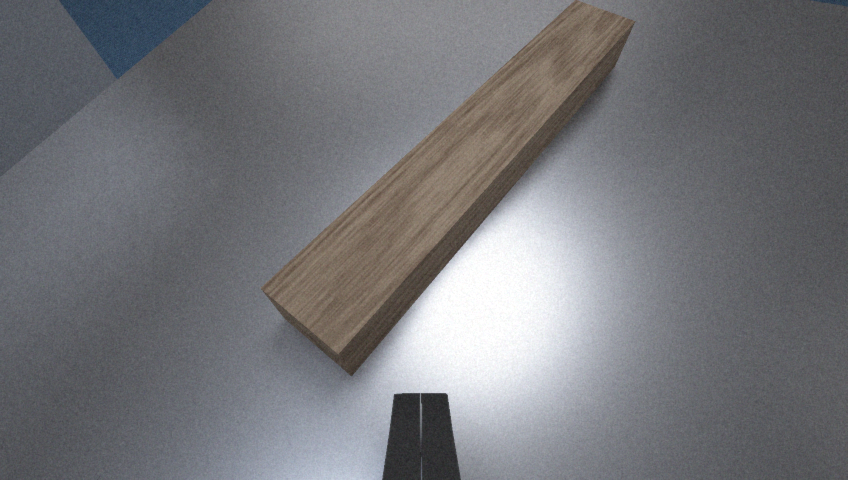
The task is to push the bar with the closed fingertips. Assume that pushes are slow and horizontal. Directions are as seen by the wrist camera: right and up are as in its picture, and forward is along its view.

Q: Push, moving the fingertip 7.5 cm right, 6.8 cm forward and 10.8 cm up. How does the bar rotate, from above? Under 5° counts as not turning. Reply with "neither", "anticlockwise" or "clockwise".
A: neither
